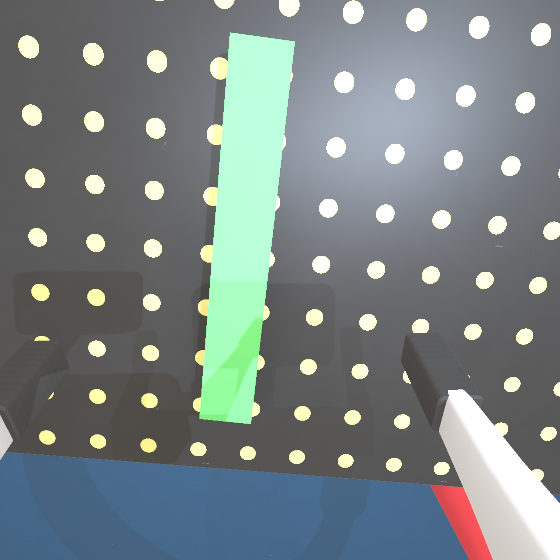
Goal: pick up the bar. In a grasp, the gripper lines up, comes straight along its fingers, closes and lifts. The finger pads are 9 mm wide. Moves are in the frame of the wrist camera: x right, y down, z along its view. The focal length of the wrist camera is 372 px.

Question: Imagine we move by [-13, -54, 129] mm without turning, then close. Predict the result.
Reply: It's held firmly, and lifts cleanly.
